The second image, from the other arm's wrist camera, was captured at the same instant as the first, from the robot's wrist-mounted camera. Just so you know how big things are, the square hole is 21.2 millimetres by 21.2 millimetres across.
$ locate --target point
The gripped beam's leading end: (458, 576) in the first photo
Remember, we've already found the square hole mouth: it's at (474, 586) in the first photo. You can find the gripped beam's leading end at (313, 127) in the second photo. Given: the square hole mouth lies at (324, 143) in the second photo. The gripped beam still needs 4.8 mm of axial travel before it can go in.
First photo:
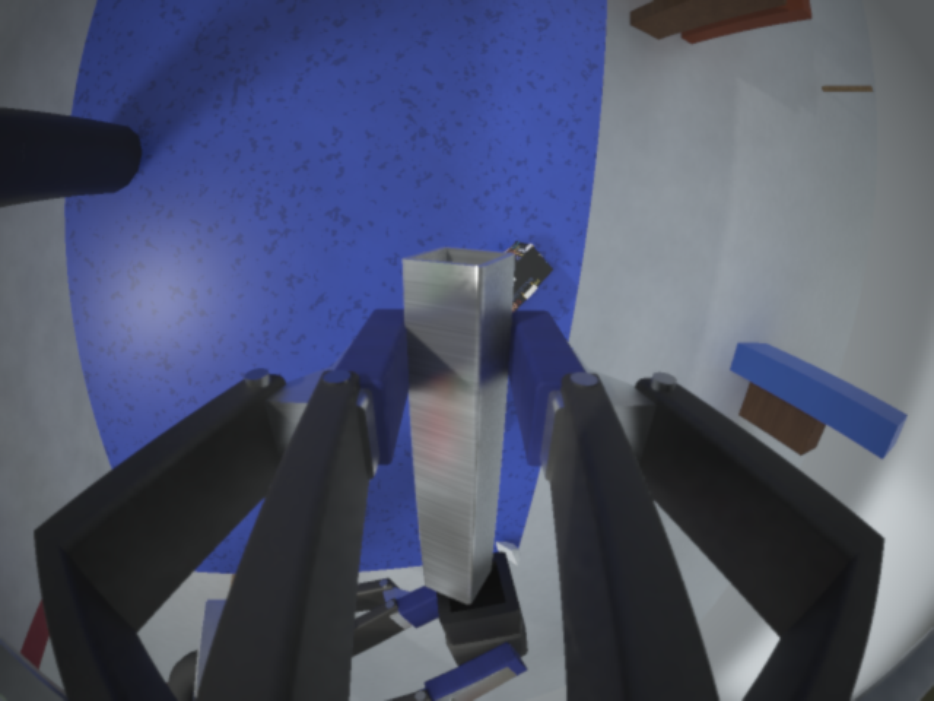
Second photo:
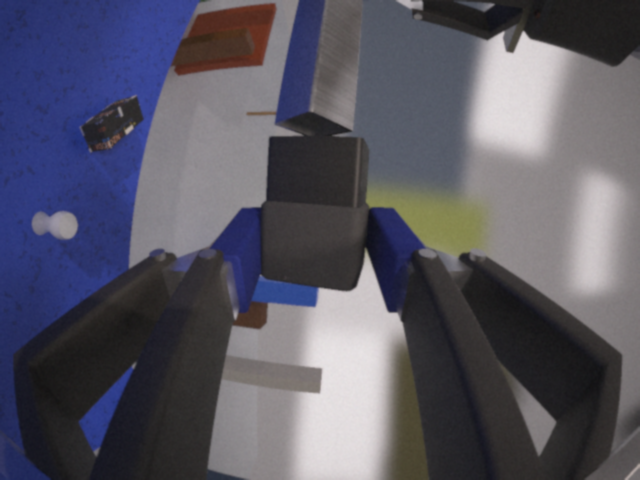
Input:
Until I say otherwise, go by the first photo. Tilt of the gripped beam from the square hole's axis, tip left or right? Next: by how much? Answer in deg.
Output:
Left, 9.2°

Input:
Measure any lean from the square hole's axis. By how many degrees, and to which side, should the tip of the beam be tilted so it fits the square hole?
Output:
9.2° to the right

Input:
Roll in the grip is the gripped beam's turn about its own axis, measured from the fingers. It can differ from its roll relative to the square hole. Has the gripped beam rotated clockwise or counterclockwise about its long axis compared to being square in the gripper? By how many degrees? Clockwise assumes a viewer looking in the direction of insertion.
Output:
Clockwise, 26.9°

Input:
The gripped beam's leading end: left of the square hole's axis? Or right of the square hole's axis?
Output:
Left

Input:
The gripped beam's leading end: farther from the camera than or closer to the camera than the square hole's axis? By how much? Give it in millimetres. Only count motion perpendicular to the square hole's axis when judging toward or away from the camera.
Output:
Farther, 3 mm

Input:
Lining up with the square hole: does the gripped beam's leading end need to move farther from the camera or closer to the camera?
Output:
Closer

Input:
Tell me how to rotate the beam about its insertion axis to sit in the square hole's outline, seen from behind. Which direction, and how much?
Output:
Counterclockwise, 33.5 degrees

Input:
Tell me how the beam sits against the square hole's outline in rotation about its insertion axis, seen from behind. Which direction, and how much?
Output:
Clockwise, 33.5 degrees
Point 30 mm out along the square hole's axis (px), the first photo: (462, 541)
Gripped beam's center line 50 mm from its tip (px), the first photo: (458, 487)
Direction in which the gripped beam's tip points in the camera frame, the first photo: [-0.01, 0.92, 0.40]
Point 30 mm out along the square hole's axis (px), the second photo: (328, 66)
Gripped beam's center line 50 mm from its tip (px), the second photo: (327, 20)
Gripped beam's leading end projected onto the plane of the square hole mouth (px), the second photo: (312, 140)
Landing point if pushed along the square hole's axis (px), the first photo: (460, 582)
